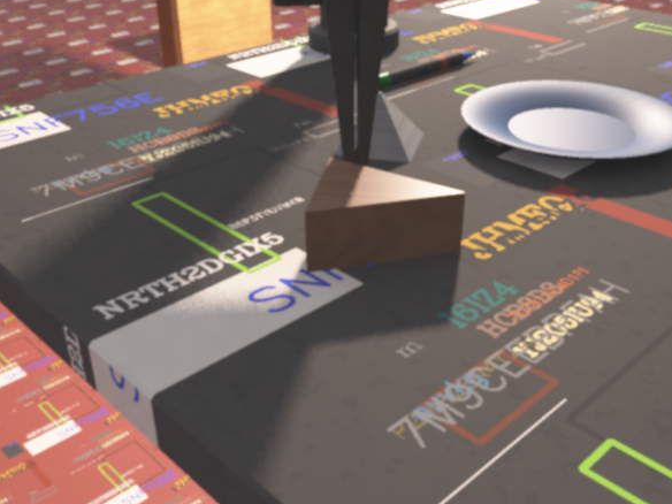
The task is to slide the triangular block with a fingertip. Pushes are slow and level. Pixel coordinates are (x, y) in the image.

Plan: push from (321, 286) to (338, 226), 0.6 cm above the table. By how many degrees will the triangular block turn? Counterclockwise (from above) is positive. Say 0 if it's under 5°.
-42
